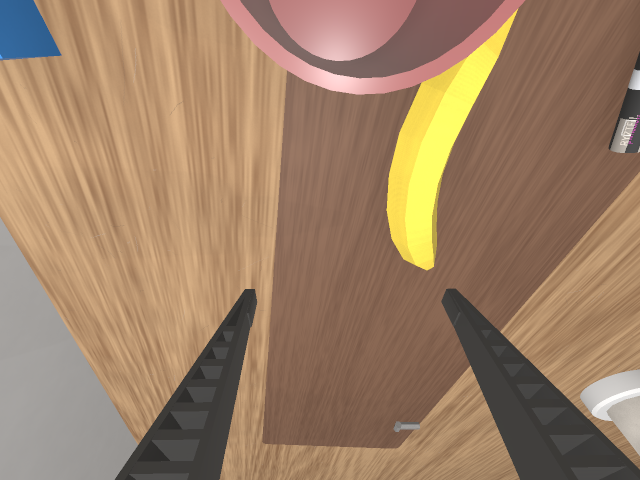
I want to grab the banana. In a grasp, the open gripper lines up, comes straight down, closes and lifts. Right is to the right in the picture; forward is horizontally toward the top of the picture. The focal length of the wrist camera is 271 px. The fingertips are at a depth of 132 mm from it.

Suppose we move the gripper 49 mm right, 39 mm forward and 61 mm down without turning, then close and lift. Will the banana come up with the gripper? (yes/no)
yes

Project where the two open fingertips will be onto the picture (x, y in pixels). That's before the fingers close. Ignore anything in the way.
(350, 169) and (504, 170)
